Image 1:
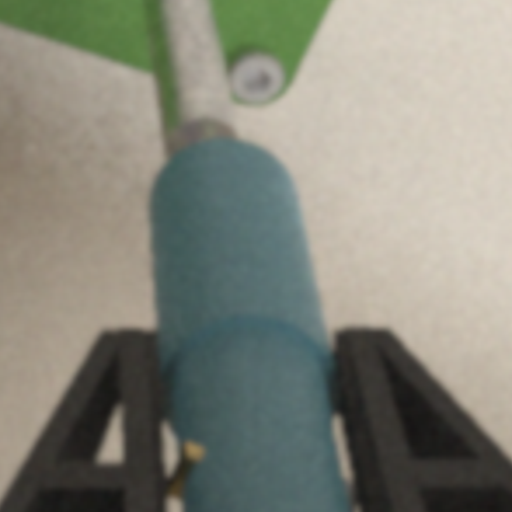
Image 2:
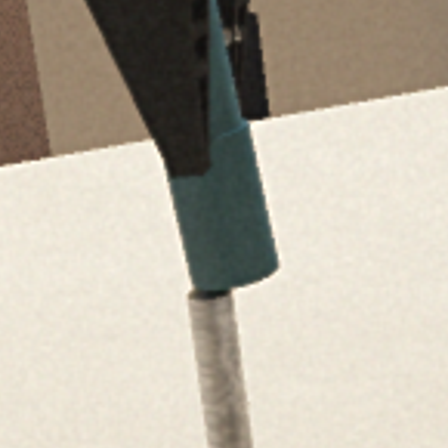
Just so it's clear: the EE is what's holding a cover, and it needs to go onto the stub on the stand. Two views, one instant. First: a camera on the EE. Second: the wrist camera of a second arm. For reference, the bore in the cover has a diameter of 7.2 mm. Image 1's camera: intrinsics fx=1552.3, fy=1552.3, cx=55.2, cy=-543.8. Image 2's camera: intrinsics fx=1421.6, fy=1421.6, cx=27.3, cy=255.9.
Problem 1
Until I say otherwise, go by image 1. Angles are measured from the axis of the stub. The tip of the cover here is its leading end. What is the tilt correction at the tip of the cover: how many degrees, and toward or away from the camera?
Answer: 5° toward the camera
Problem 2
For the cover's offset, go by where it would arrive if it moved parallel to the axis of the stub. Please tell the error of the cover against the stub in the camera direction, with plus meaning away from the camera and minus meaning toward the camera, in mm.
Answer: +4 mm
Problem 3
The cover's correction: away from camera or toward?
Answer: Toward the camera.
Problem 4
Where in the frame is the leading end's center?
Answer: (223, 204)
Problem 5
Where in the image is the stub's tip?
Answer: (205, 162)
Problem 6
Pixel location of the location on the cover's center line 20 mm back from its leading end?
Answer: (247, 381)
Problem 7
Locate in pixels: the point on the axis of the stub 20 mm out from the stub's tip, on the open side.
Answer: (238, 349)
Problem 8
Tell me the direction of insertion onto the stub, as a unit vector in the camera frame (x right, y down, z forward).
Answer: [-0.03, -0.24, 0.97]
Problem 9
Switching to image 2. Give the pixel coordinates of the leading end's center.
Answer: (235, 275)
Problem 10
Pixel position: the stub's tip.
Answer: (208, 284)
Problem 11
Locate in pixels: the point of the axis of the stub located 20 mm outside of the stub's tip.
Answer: (189, 147)
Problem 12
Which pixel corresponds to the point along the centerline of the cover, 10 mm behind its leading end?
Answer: (220, 209)
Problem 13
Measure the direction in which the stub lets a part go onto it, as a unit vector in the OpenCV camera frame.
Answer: [0.16, 0.96, 0.24]
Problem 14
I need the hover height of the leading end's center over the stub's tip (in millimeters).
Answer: 1
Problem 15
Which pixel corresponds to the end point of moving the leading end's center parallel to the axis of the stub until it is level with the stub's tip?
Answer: (236, 279)
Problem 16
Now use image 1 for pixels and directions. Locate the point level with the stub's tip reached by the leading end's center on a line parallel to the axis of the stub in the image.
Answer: (222, 199)
